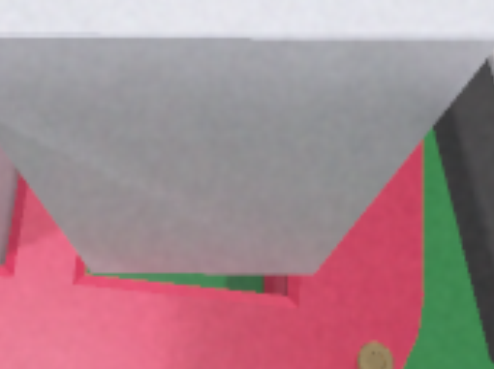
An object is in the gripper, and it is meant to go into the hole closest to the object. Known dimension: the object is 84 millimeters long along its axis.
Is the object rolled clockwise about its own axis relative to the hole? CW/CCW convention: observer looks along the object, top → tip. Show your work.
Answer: Across its tip, its midline runs from (95, 210) to (311, 210)
Matched to the hole, that would run from (96, 200) to (311, 220)
So it's rolled about 5° counterclockwise
=> no
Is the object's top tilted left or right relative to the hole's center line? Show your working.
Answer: Tip at (203, 210)
50 mm back along its center line: (206, 93)
If it were straight, that would be at (290, 96)
The difference has a component of 83.1 px left
At about 15.69 px/mm, that's 83.1 / 15.69 = 5.3 mm
Its top leans asin(5.3 / 50) = 6° that way, so its tip points right
=> left
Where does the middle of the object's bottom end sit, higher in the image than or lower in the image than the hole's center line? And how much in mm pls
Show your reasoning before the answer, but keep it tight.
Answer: Tip at (203, 210), hole at (192, 222)
Gap along the axis ≈ 18.5 mm
Pushed straight in, it lands at (185, 234)
Its miss has a component of 11.9 px down in the image
Scale that way ≈ 9.76 px/mm
Offset = 11.9 / 9.76 = 1.2 mm
=> lower, 1.2 mm
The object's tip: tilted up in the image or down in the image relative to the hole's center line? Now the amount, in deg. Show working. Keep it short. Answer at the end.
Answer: Tip at (203, 210)
50 mm back along its center line: (206, 93)
If it were straight, that would be at (290, 96)
The difference has a component of 1.8 px up in the image
At about 16.34 px/mm, that's 1.8 / 16.34 = 0.1 mm
Its top leans asin(0.1 / 50) = 0° that way
=> 0°
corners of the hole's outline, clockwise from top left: (100, 153), (294, 175), (289, 295), (85, 273)
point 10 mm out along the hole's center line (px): (202, 209)
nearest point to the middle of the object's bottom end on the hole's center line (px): (212, 197)
